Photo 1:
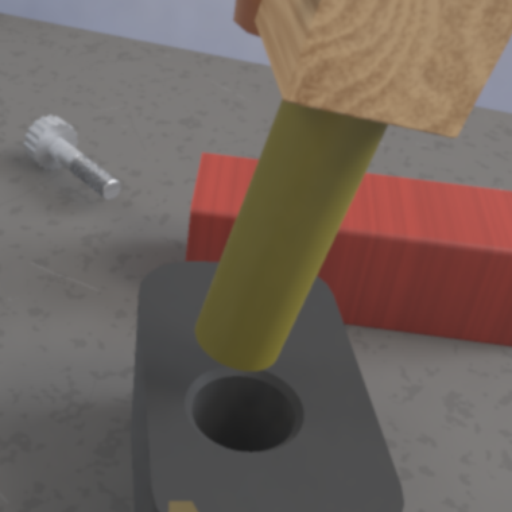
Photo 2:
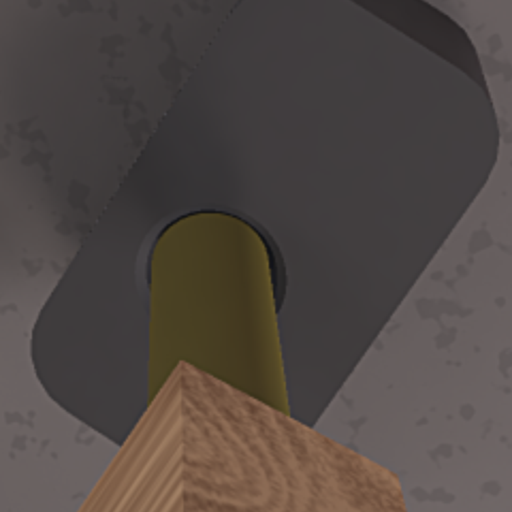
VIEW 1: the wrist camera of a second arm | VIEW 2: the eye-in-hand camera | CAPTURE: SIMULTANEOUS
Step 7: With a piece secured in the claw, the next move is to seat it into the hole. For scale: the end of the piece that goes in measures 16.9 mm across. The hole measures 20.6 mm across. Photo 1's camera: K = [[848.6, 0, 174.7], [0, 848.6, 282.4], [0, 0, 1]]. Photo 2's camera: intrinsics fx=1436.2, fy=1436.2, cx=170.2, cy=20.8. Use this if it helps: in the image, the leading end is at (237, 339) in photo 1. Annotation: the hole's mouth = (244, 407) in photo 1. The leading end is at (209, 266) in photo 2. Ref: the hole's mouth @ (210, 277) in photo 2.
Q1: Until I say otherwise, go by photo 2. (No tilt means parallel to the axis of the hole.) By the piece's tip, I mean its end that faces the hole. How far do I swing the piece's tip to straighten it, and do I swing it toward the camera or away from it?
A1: 4°, away from the camera
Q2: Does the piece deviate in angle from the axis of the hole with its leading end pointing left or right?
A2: left
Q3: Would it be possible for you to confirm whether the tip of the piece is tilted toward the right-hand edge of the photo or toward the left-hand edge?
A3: It is tilted toward the left-hand edge.
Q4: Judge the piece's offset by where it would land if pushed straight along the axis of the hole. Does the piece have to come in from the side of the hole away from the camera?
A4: No
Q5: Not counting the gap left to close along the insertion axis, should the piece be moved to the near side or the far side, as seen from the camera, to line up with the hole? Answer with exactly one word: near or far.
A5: far
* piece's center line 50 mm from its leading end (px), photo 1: (333, 113)
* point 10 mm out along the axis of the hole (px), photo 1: (250, 370)
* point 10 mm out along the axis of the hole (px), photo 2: (202, 301)
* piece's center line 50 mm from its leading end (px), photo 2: (221, 474)
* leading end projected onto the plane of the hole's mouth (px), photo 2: (219, 238)
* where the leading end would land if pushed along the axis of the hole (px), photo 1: (229, 385)
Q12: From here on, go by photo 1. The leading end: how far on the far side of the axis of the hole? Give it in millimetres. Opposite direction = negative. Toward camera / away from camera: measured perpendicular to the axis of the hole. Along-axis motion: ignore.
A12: 5.4
